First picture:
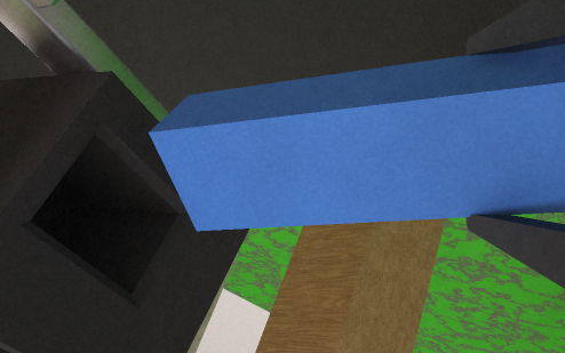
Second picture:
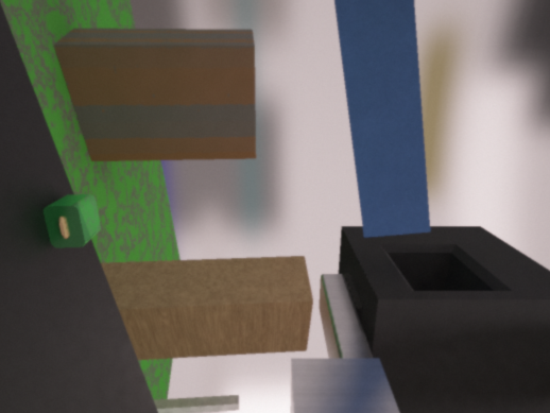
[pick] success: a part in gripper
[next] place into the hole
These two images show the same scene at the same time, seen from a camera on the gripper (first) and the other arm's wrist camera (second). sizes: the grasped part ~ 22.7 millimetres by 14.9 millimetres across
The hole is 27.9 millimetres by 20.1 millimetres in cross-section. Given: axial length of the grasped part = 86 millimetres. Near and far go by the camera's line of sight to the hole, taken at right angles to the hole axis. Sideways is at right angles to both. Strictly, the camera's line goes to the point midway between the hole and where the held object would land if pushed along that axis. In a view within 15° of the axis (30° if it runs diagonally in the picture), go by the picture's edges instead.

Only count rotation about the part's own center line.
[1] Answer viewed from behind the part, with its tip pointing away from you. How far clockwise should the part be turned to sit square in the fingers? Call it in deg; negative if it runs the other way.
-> 31
